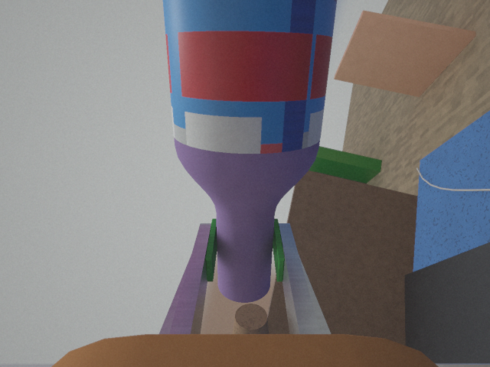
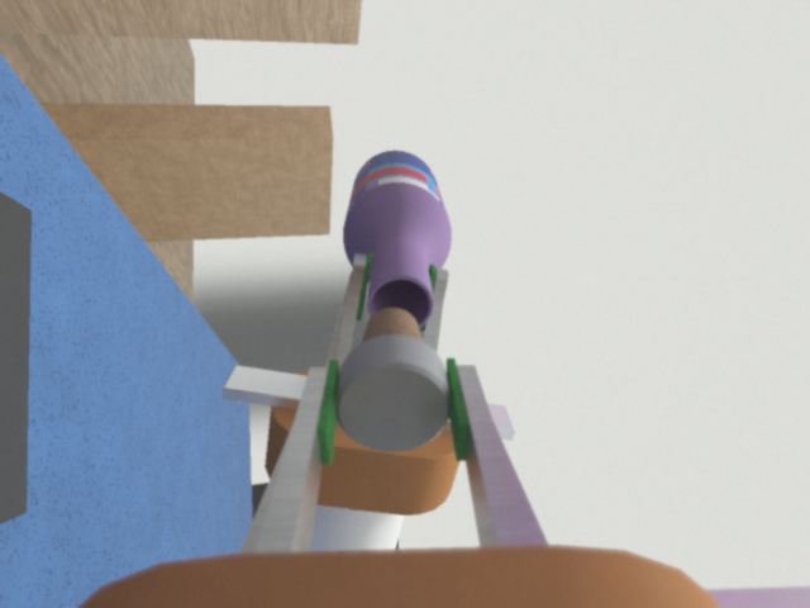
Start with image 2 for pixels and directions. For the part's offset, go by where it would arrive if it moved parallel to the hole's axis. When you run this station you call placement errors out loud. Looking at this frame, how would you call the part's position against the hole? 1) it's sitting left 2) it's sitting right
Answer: 1
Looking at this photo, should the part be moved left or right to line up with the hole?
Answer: It should be moved right.
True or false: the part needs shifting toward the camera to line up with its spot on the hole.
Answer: False
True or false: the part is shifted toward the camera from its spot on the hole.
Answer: True
